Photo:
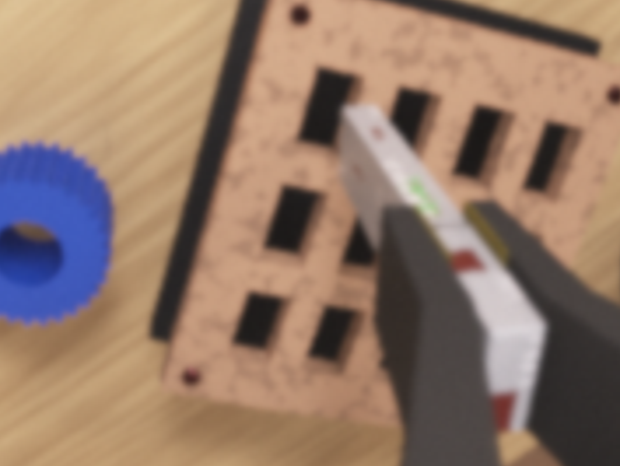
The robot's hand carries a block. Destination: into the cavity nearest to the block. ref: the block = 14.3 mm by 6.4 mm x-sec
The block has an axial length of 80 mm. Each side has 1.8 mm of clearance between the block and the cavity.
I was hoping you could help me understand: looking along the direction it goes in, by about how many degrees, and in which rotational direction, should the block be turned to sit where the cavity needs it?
15° clockwise
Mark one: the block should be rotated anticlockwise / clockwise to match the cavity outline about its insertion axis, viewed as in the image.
clockwise
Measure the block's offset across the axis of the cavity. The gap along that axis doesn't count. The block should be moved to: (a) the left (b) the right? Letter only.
a
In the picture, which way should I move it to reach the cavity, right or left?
left
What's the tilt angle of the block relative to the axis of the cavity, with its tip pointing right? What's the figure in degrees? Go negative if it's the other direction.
0
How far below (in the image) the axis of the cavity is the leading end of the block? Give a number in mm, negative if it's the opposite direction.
2.9
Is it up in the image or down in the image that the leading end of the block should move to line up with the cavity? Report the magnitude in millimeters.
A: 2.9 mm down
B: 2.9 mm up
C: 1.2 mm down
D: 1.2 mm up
B
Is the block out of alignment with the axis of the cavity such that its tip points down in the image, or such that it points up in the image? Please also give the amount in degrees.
0°
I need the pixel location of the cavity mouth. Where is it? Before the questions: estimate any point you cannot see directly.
(328, 113)
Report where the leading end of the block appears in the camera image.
(356, 141)
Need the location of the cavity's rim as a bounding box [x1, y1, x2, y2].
[292, 65, 365, 160]
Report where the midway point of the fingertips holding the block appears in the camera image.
(433, 261)
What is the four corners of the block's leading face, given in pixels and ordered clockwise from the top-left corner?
(341, 105), (374, 104), (370, 175), (337, 177)
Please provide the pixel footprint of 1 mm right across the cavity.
5.0
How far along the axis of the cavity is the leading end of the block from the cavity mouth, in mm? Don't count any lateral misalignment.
8.4 mm
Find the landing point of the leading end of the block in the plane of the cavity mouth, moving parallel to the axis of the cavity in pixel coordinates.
(347, 127)
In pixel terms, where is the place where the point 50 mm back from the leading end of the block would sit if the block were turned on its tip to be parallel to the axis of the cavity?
(433, 262)
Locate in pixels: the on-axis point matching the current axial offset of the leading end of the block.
(337, 127)
